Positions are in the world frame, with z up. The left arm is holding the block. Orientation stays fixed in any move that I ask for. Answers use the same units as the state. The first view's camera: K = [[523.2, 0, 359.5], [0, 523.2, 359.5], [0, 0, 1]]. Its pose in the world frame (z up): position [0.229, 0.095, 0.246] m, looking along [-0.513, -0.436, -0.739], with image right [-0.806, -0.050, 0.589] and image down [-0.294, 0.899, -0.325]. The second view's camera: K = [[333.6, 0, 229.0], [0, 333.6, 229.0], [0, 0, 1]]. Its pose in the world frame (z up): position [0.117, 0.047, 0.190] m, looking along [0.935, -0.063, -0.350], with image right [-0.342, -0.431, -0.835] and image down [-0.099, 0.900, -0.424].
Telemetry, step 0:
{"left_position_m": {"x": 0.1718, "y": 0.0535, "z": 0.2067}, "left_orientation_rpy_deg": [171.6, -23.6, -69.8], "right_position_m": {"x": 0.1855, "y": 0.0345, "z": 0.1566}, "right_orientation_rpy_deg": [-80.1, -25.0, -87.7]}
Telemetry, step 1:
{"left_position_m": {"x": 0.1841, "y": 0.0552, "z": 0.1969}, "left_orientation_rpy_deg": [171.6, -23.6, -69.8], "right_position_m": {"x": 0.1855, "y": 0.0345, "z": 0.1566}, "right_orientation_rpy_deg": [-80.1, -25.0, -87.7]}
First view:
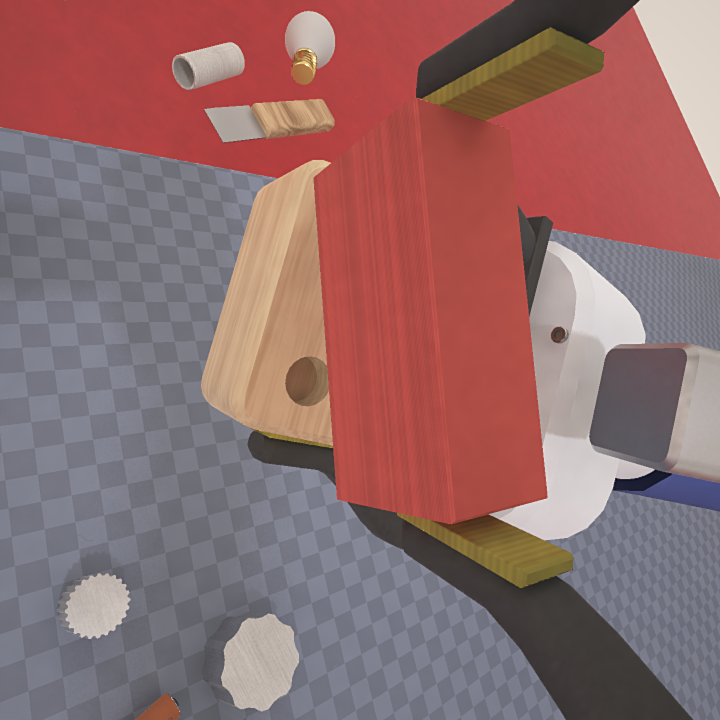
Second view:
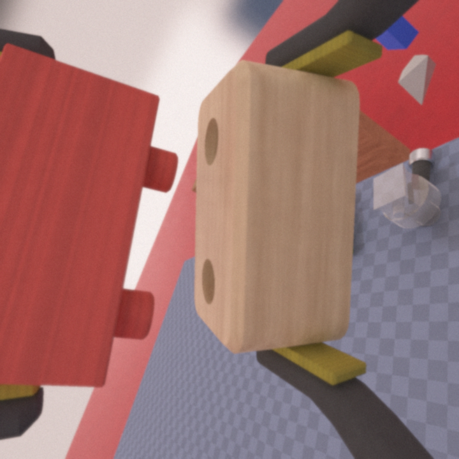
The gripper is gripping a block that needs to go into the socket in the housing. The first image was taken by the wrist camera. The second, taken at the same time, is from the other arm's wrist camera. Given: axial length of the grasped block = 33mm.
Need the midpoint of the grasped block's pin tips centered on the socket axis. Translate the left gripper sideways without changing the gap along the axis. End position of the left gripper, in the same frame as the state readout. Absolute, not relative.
{"x": 0.1848, "y": 0.0499, "z": 0.1994}

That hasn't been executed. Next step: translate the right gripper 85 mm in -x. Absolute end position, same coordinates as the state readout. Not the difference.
{"x": 0.1005, "y": 0.0345, "z": 0.1566}
